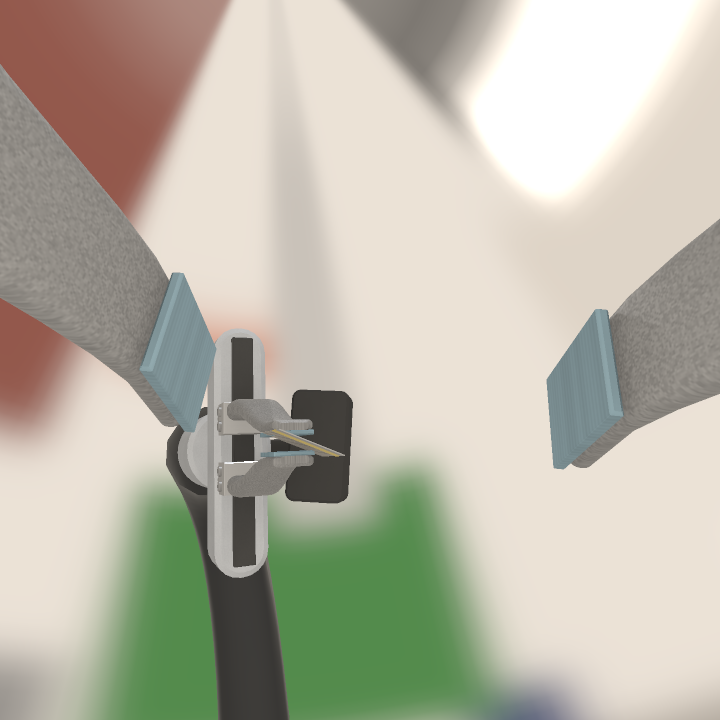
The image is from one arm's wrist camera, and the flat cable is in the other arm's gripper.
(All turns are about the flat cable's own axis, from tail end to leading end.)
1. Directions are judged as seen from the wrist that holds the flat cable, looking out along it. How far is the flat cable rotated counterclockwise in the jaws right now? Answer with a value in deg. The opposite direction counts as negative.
23

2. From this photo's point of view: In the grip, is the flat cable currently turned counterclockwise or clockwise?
clockwise

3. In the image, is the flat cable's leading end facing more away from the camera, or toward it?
toward
